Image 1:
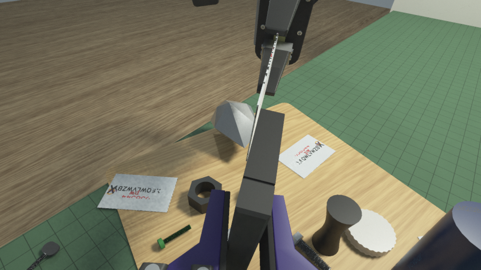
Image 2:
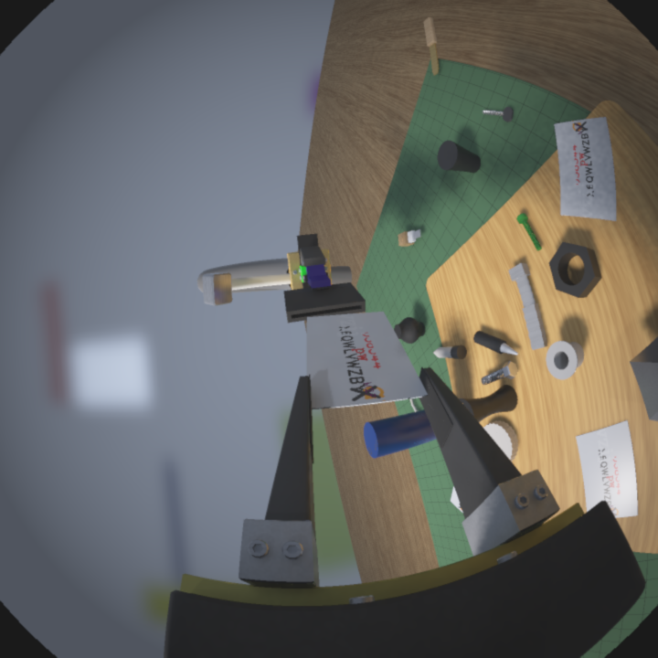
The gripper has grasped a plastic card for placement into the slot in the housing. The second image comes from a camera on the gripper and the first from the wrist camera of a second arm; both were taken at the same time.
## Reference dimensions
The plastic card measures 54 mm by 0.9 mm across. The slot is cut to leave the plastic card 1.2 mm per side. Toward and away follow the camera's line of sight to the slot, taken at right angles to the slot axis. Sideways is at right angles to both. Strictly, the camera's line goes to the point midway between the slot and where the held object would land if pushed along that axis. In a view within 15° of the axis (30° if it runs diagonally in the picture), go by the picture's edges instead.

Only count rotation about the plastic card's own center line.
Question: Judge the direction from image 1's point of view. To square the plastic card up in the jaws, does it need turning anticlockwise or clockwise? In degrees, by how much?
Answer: anticlockwise, 3°

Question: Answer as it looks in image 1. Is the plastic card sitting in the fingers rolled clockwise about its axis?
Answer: yes

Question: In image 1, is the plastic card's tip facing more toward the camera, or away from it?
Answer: toward

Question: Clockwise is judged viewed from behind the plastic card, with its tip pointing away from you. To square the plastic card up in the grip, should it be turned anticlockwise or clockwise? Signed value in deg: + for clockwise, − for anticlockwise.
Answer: +3
